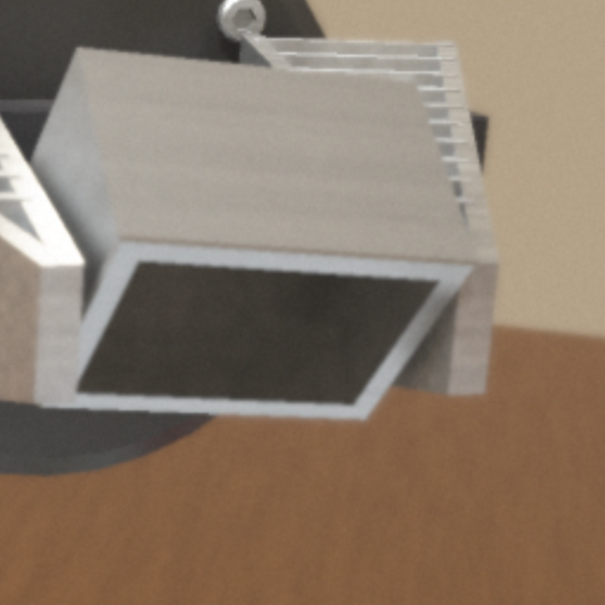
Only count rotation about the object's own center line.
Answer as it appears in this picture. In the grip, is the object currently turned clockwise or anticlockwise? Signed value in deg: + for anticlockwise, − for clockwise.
-5
